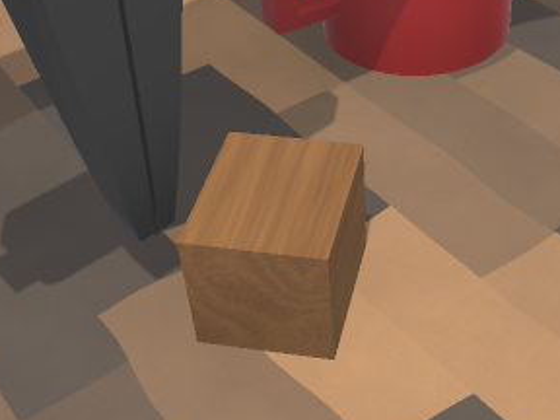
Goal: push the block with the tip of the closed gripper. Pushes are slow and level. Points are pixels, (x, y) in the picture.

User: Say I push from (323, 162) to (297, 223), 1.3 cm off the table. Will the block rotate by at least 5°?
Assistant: No
